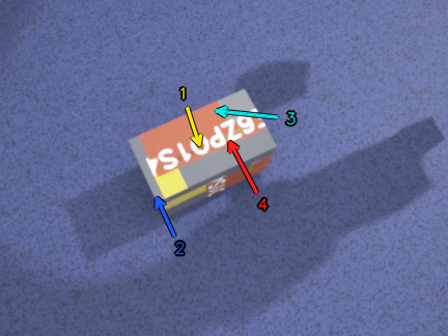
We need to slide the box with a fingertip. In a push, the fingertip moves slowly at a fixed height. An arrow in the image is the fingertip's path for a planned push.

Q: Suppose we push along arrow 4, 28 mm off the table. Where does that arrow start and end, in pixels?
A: From (256, 192) to (230, 142)

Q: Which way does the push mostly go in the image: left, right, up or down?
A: up

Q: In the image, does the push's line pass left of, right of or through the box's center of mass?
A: Right of it

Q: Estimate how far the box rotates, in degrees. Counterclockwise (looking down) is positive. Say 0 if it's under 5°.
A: 27
